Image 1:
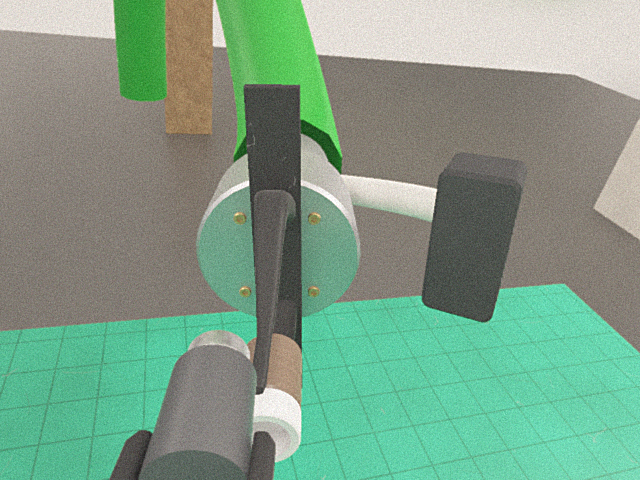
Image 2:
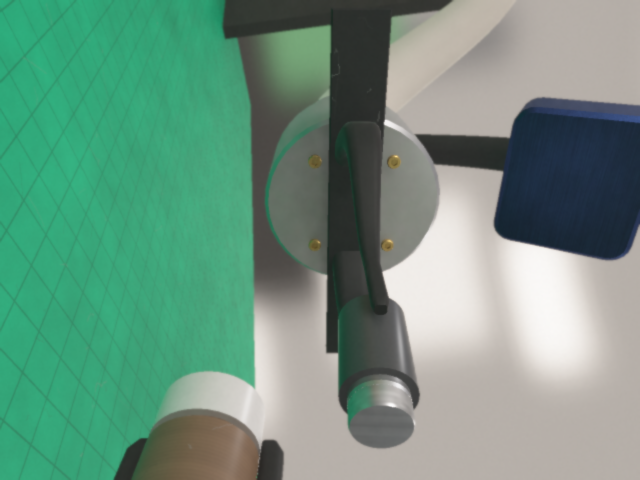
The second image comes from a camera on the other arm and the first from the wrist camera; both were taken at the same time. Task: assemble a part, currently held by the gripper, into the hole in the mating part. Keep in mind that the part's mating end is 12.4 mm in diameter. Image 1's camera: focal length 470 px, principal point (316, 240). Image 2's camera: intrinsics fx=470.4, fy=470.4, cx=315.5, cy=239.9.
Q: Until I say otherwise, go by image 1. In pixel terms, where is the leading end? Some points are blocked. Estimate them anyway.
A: (219, 353)

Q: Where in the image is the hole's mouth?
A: (264, 440)

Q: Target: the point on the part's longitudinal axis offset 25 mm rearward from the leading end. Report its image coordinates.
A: (199, 458)

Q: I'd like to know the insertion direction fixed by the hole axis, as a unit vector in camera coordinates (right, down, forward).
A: [-0.01, -0.46, 0.89]

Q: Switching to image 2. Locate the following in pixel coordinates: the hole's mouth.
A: (214, 408)

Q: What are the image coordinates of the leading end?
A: (381, 427)

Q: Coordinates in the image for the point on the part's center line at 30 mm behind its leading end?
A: (371, 321)

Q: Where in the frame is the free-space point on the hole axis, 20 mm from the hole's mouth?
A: (234, 333)

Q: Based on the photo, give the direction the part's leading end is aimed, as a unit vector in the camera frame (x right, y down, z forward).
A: [-0.04, 0.50, -0.87]

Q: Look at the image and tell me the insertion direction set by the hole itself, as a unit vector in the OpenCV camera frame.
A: [-0.01, 0.46, -0.89]

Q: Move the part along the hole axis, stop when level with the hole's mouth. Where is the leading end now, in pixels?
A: (383, 441)

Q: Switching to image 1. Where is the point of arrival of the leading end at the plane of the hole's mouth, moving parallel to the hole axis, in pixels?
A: (221, 343)

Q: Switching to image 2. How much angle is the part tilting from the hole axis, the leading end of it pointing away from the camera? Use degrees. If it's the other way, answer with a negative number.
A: +3

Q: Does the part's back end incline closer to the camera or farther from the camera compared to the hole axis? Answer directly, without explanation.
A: closer

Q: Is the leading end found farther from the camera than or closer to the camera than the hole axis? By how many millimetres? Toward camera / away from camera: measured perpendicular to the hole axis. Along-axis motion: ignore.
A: farther, 6.3 mm

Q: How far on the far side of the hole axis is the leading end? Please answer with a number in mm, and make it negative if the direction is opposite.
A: +6.3

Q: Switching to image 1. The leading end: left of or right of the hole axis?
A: left
